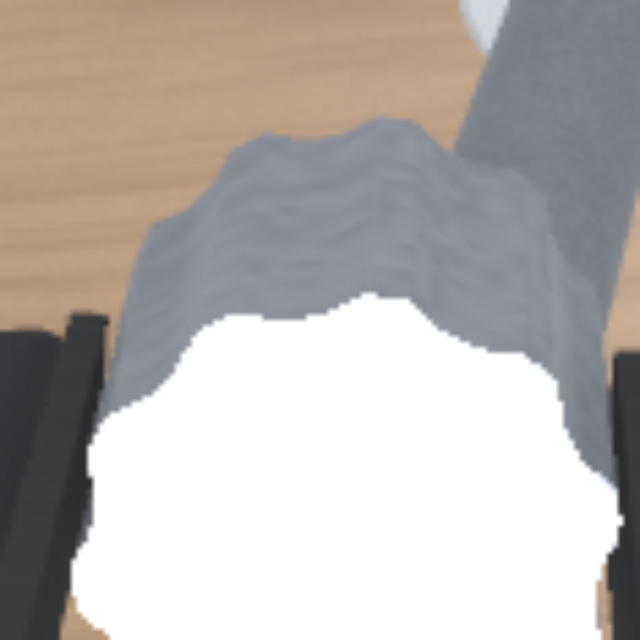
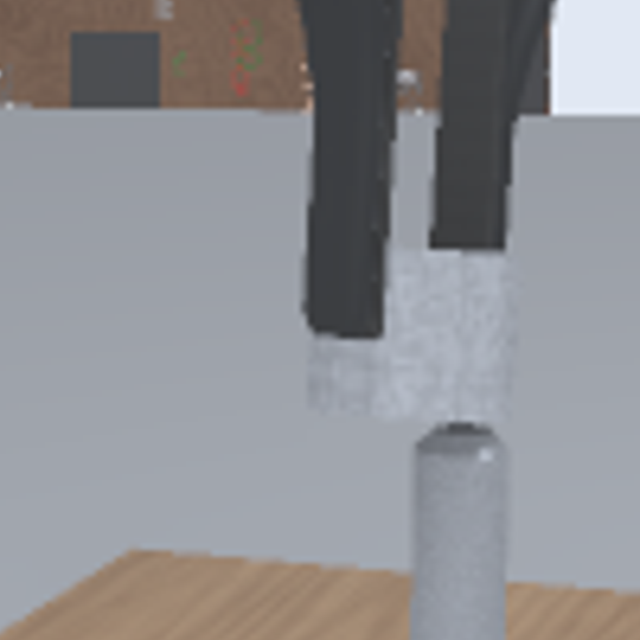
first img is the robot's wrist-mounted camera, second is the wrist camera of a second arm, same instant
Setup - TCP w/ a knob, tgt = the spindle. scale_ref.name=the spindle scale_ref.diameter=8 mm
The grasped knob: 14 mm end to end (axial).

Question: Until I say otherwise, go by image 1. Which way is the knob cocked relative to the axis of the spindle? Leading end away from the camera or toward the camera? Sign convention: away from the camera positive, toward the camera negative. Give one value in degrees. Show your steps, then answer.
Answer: If it were straight, the knob would be seen about 30° from end-on
It's seen about 27° from end-on
Its tail end leans 30 - 27 = 3° toward the camera, so its leading end points away from the camera
Final answer: 3
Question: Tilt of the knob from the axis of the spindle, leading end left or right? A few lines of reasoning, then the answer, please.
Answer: Leading end at (361, 341)
10 mm back along its center line: (350, 487)
If it were straight, that would be at (301, 492)
The difference has a component of 44.5 px right
At about 31.2 px/mm, that's 44.5 / 31.2 = 1.4 mm
Its tail end leans asin(1.4 / 10) = 8° that way, so its leading end points left
Final answer: Left
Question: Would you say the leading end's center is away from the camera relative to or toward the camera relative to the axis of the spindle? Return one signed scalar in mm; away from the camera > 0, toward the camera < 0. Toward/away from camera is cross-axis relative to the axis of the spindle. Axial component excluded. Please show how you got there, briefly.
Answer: Image 1: leading end at (361, 341), spindle at (471, 412)
Image 2: leading end at (408, 415), spindle at (462, 429)
Let g be the gap along the axis, d the offset away from image 1's camera, and s the offset to the right in image 1
s ≈ -4.5 mm
In image 1 it looks -1.1 mm out along the axis: 0.51 g + 0.86 d + 0.03 s = -1.1
In image 2 it looks 1.1 mm out along the axis: 0.98 g - 0.13 d + 0.15 s = 1.1
Solving: g = 1.5 mm, d = -2.0 mm
Final answer: -2.0
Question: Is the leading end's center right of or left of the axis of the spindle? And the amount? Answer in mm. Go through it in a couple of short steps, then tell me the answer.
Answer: Leading end at (361, 341), spindle at (471, 412)
Gap along the axis ≈ 1.5 mm
Pushed straight on, it lands at (369, 321)
Its miss has a component of 126.8 px left
Scale that way ≈ 28.0 px/mm
Offset = 126.8 / 28.0 = 4.5 mm
Final answer: Left, 4.5 mm
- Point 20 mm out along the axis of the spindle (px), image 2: (467, 191)
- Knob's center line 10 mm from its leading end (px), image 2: (415, 294)
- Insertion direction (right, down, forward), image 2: [0.00, 0.98, 0.20]
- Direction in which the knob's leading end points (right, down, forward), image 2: [-0.06, 1.00, 0.06]
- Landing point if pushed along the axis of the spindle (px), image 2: (407, 432)
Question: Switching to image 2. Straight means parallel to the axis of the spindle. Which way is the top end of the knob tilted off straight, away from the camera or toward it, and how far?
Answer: Away from the camera, 9 degrees
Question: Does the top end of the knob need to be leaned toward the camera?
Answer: Yes
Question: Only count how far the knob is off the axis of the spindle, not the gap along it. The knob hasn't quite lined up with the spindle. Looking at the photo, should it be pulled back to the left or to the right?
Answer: It should be pulled back to the right.
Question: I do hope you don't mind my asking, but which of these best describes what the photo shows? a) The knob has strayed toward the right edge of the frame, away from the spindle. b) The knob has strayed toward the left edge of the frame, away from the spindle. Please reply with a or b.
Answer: b
